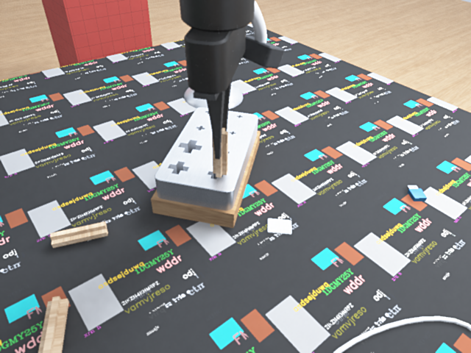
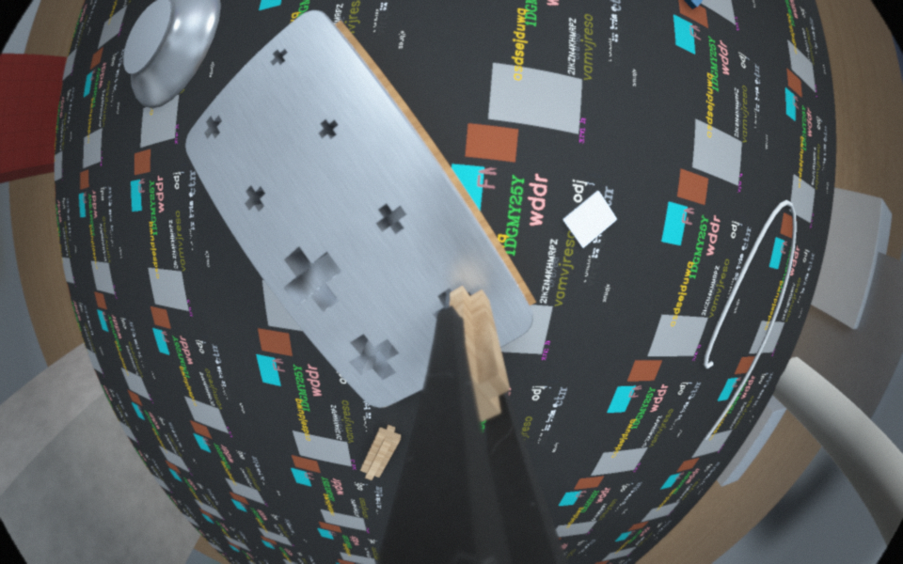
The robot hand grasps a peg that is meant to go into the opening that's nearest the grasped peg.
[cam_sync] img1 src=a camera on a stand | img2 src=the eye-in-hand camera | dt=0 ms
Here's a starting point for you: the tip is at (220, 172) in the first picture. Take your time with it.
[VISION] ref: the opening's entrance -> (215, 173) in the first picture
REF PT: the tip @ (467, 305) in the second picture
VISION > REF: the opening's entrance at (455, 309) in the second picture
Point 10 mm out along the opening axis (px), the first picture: (215, 168)
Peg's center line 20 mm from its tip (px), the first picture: (220, 161)
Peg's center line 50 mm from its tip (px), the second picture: (472, 367)
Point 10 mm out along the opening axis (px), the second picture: (455, 318)
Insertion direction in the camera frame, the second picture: [0.02, -0.33, 0.94]
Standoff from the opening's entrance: 0.0036 m
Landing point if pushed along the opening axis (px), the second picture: (467, 302)
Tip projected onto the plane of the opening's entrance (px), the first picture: (220, 174)
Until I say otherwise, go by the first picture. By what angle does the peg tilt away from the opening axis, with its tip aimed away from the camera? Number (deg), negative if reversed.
1
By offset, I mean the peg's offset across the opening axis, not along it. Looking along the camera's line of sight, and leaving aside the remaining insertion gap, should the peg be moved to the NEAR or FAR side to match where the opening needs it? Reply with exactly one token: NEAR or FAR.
FAR
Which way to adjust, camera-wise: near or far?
Far.
